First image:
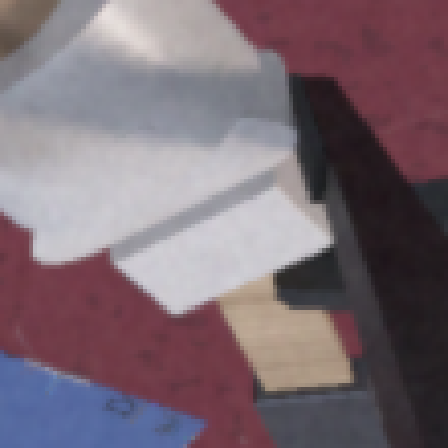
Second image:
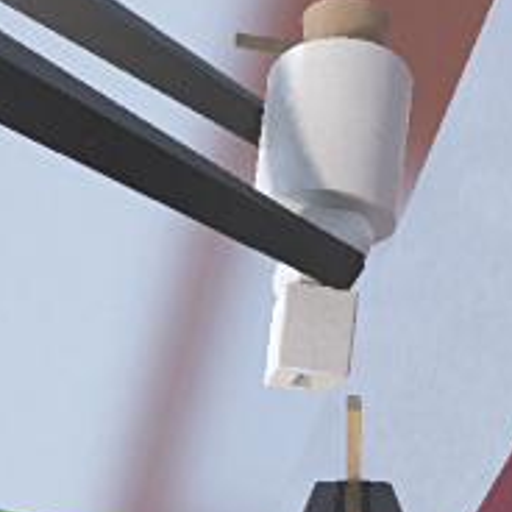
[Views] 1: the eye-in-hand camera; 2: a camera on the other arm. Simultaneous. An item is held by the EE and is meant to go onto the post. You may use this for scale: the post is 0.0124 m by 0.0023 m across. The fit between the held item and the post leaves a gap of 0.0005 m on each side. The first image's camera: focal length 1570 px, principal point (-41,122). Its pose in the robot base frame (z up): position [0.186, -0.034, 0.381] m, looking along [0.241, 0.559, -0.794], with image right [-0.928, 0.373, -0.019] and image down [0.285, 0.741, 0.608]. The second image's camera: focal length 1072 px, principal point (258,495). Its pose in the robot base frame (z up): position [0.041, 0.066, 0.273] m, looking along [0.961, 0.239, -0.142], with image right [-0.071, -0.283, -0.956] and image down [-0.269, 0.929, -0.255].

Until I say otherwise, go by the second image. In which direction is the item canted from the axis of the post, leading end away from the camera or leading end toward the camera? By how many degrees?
toward, 18 degrees
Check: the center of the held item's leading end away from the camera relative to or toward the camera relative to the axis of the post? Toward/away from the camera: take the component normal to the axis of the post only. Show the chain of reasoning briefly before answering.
The second image: leading end at (304,381), post at (353,402)
The first image: leading end at (246,244), post at (225,207)
Let g be the gap along the axis, d the offset away from the second image's camera, and s the offset to the right in the second image
s ≈ -7.6 mm
In the second image it looks 3.2 mm out along the axis: 0.98 g + 0.19 d = 3.2
In the first image it looks 0.2 mm across the axis (right is positive): -0.95 d + 0.31 s = 0.2
Solving: g = 3.8 mm, d = -2.7 mm
=> toward
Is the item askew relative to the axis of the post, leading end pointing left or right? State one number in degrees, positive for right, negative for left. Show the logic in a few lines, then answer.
Leading end at (304,381)
50 mm back along its center line: (342,59)
If it were straight, that would be at (302,26)
The difference has a component of 39.0 px right
At about 6.83 px/mm, that's 39.0 / 6.83 = 5.7 mm
Its rear end leans asin(5.7 / 50) = 7° that way, so its leading end points left
=> -7
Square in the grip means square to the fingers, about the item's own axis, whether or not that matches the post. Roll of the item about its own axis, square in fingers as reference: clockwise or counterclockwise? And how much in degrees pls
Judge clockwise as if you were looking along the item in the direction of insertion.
counterclockwise, 4 degrees
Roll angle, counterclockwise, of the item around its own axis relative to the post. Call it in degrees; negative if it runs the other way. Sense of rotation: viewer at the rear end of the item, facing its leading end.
+8
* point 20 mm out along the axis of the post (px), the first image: (183,118)
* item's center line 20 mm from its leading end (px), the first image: (147,152)
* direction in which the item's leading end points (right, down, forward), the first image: [0.62, 0.54, 0.57]
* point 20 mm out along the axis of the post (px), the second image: (354,271)
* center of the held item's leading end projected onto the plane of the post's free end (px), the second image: (304,406)
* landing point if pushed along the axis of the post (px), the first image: (253,260)
